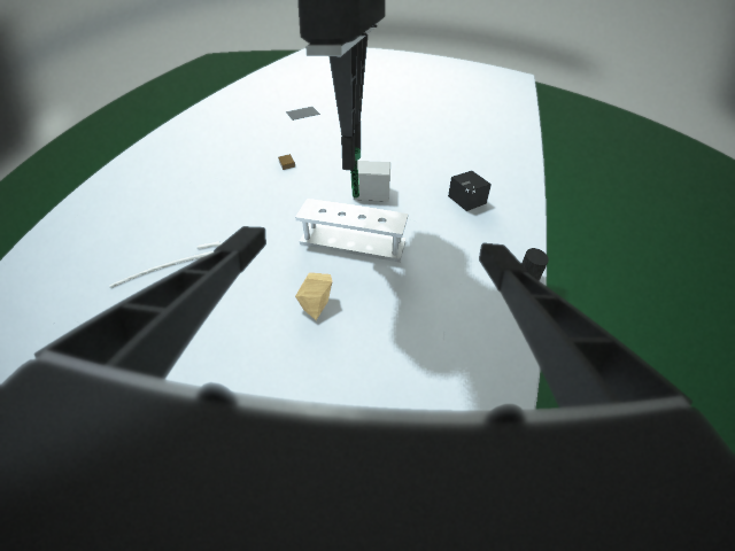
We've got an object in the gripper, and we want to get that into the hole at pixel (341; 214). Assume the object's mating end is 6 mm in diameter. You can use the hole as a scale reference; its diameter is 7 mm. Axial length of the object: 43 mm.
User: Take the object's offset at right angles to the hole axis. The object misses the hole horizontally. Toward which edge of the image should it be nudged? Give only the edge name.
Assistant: left
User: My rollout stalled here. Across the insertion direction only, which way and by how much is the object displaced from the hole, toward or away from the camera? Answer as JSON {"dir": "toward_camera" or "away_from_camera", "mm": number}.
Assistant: {"dir": "away_from_camera", "mm": 7.0}
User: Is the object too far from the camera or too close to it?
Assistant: Too far from the camera, by 7.0 mm.
